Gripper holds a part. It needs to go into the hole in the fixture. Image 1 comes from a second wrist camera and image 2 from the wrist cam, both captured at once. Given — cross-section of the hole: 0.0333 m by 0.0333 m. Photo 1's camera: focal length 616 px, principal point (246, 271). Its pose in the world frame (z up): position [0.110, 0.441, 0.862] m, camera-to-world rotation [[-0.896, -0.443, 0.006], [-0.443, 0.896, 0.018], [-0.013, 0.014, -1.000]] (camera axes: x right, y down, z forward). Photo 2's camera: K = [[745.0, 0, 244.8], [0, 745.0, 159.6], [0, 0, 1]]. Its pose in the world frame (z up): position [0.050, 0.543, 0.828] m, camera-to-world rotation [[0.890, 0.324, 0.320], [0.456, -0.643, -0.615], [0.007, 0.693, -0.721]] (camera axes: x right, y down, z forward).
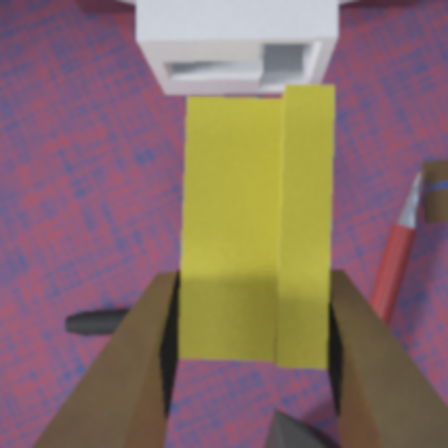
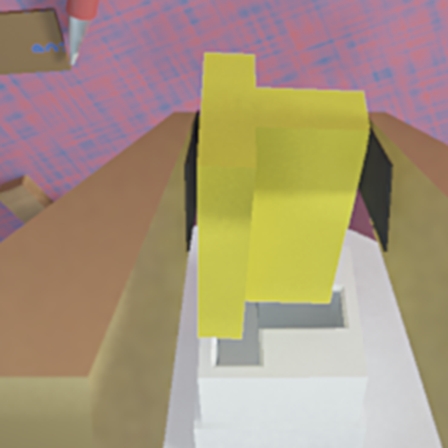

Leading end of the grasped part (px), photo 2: (264, 282)
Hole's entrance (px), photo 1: (239, 70)
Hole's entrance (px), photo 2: (279, 307)
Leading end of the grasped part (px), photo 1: (257, 105)
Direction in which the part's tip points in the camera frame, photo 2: [-0.05, 0.69, 0.72]
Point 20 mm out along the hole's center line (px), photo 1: (240, 153)
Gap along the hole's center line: 8 mm
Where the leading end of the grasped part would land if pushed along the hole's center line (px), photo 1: (257, 72)
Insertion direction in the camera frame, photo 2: [0.00, 0.72, 0.69]
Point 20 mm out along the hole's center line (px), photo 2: (282, 259)
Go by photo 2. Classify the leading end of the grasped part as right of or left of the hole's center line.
Left
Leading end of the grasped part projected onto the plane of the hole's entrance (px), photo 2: (263, 300)
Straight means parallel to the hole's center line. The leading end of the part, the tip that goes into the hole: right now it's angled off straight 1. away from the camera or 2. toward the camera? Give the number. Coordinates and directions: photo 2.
1
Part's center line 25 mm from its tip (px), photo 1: (254, 208)
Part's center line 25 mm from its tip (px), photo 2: (271, 221)
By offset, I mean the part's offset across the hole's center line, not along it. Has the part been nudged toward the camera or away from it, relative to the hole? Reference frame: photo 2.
Away from it
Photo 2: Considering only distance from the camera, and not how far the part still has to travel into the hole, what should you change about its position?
Move it closer to the camera
